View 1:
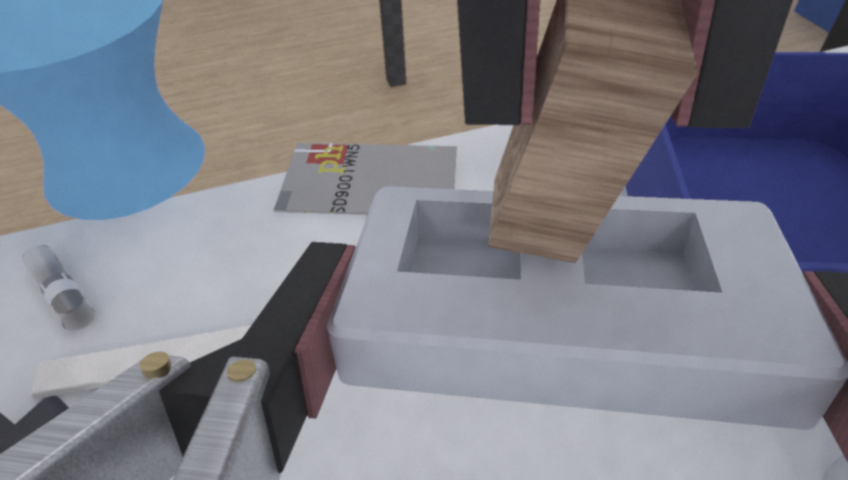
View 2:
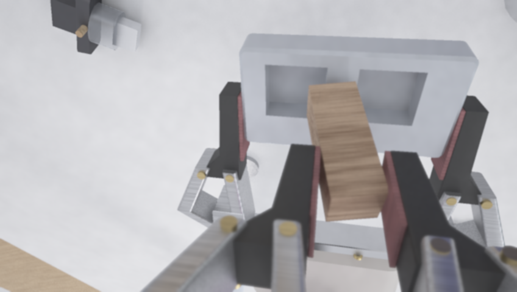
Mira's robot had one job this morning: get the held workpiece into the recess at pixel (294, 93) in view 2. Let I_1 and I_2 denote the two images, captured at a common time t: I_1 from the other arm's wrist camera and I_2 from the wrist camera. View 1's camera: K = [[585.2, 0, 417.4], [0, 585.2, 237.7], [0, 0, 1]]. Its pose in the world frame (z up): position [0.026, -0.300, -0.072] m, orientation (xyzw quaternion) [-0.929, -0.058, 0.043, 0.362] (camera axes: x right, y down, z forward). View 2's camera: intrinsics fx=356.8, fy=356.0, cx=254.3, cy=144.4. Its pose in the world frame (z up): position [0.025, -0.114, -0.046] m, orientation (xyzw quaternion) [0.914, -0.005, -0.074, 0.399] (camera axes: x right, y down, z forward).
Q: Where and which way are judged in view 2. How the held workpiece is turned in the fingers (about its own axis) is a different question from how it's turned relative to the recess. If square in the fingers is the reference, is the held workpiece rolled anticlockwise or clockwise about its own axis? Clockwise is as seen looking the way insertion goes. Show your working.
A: Across its tip, its midline runs from [307, 100] to [352, 96]
Square in the fingers, that would run from [307, 101] to [352, 96]
So it's rolled about 2° clockwise
=> Clockwise
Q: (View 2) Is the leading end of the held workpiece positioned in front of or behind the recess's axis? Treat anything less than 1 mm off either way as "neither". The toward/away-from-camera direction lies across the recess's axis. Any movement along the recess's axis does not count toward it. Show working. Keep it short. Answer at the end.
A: View 2: tip at [329, 98], recess at [294, 93]
View 1: tip at [533, 220], recess at [463, 236]
Let g be the gap along the axis, d the offset away from view 2's camera, and s the offset to the right in view 2
s ≈ 14.7 mm
In view 2 it looks 0.0 mm out along the axis: 0.52 g + 0.85 d - 0.08 s = 0.0
In view 1 it looks 3.2 mm out along the axis: 0.77 g - 0.63 d - 0.08 s = 3.2
Solving: g = 4.5 mm, d = -1.4 mm
=> In front
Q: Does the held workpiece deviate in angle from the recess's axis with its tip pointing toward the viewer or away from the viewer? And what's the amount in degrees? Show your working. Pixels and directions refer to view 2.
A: Tip at [329, 98]
30 mm back along its center line: [344, 159]
If it were straight, that would be at [328, 144]
The difference has a component of 16.2 px away from the viewer
At about 2.17 px/mm, that's 16.2 / 2.17 = 7.5 mm
Its rear end leans asin(7.5 / 30) = 14° that way, so its tip points toward the viewer
=> 14° toward
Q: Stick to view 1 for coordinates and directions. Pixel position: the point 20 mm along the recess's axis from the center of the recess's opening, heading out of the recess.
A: [462, 158]
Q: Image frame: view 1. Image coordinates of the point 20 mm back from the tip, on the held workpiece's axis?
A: [562, 157]
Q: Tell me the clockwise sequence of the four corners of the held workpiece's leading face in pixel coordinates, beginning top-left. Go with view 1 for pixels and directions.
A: [494, 180], [574, 195], [575, 263], [487, 247]
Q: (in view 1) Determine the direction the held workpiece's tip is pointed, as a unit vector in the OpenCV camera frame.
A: [-0.11, 0.56, 0.82]
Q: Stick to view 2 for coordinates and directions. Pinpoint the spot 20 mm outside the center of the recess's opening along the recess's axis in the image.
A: [290, 119]
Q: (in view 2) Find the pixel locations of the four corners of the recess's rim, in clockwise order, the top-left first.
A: [264, 64], [327, 67], [322, 119], [265, 115]
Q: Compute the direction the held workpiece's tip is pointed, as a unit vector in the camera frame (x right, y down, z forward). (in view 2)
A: [-0.05, -0.81, 0.59]
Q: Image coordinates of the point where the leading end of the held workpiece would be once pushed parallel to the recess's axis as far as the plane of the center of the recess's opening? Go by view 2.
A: [329, 93]
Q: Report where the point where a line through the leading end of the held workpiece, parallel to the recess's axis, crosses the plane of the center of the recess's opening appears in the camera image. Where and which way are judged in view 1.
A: [531, 236]
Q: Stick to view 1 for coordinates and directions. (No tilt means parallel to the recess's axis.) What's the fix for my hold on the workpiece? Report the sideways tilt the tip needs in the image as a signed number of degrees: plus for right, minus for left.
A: 12°
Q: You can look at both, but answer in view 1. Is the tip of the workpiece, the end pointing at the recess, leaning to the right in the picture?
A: No
